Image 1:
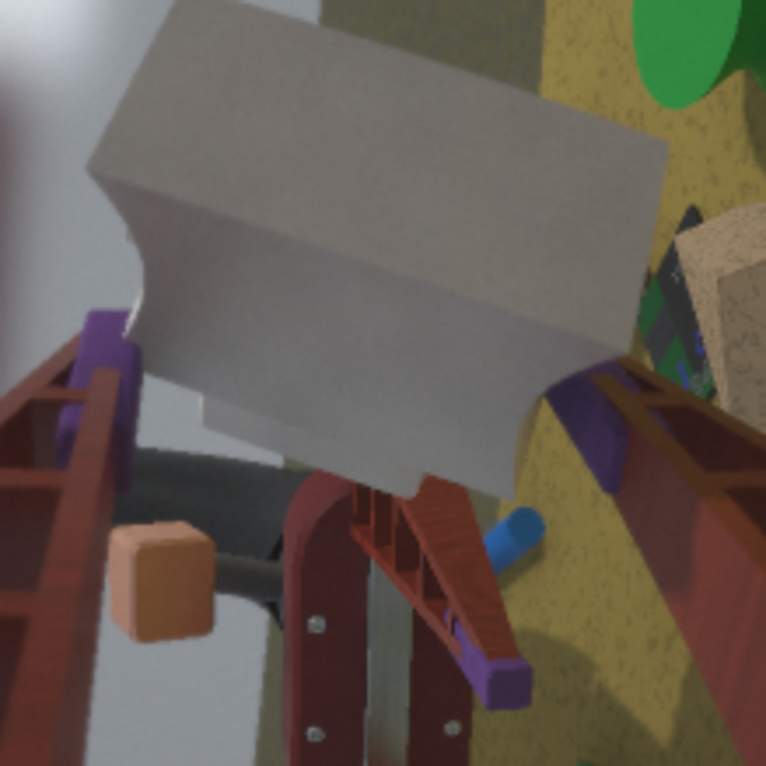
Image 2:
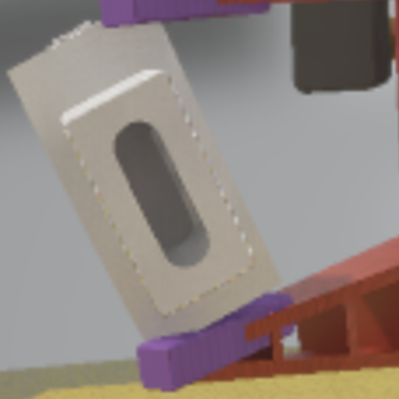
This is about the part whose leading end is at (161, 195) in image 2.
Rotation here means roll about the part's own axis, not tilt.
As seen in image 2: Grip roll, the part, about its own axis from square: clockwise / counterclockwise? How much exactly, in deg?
counterclockwise, 20°

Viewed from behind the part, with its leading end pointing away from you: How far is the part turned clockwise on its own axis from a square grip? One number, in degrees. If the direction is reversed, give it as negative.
20

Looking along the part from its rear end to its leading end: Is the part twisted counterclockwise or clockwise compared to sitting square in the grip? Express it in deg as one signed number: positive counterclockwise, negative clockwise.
-20

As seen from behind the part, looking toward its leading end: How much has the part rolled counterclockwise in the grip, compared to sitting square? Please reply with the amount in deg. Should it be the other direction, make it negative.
-20
